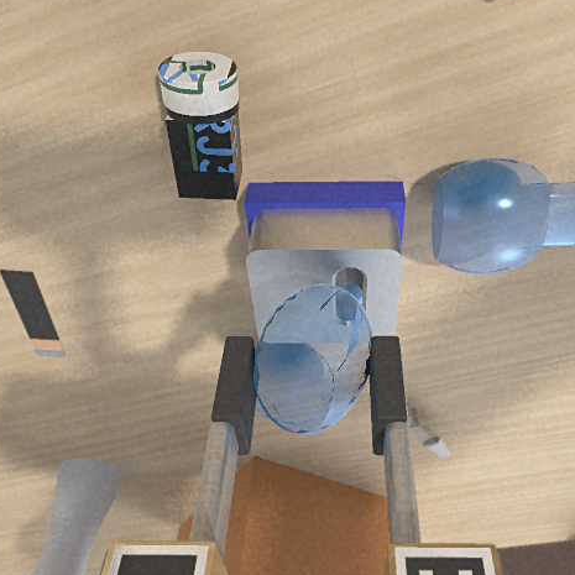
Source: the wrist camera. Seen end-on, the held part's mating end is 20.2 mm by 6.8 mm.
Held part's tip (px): [349, 314]
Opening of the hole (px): [349, 298]
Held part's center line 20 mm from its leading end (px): [323, 346]
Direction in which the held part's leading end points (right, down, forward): [0.36, -0.39, 0.85]
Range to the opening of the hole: 15.7 cm
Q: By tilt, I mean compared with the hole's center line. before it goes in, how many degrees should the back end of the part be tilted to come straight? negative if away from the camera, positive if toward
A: -22°
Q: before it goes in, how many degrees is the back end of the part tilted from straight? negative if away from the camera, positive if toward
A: +22°
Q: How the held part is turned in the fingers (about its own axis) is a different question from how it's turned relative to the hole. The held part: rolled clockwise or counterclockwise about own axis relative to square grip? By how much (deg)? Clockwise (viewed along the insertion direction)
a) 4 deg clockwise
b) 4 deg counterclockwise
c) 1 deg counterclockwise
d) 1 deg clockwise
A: a
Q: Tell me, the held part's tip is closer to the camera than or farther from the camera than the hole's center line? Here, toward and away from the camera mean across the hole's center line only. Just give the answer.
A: Farther
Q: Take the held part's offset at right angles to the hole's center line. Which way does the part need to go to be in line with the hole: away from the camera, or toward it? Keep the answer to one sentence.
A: It needs to go toward the camera.
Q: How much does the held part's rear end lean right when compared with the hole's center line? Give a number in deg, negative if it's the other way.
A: -19
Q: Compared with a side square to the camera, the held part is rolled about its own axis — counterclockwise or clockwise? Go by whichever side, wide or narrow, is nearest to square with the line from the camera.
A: Counterclockwise
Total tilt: 29 deg
